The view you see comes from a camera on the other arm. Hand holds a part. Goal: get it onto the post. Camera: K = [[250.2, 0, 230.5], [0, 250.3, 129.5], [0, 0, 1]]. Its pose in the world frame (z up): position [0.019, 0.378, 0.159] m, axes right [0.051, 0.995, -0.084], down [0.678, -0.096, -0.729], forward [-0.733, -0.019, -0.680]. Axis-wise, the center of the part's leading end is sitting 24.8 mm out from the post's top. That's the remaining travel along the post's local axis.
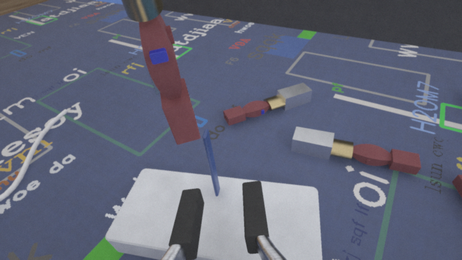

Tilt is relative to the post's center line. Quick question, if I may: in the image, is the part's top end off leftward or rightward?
It is off 2° leftward.
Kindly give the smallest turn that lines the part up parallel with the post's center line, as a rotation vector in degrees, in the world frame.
[-1, -4, 0]
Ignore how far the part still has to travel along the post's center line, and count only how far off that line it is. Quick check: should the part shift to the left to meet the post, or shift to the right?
It should shift to the right.
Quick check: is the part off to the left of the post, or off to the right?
It's off to the left.
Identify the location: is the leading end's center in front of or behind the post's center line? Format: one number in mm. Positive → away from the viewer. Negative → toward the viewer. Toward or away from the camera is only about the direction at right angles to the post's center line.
-22.5
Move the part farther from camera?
Yes
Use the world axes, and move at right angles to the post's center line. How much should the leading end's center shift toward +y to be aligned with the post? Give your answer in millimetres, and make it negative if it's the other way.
2.7
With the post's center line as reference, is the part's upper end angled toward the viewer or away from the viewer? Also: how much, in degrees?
toward, 4°
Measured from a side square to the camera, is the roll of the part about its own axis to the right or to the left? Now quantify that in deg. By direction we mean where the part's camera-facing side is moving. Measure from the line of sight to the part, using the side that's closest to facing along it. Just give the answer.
left, 5°
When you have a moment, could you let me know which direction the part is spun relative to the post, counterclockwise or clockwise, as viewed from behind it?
Counterclockwise
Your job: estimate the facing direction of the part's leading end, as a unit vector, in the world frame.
[-0.07, 0.02, -1.00]
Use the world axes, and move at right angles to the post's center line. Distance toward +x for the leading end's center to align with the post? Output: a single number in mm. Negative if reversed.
-23.6
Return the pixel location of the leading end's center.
[186, 129]
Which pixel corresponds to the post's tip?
[205, 132]
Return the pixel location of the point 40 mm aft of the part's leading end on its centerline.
[150, 22]
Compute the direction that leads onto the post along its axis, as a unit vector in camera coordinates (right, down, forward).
[0.08, 0.73, 0.68]
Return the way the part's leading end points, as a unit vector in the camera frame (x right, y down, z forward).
[0.10, 0.68, 0.73]
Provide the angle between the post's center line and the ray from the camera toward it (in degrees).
47°
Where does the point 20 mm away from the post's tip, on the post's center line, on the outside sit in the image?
[198, 101]
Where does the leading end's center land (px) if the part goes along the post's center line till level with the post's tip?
[197, 170]
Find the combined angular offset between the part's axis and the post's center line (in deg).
4°
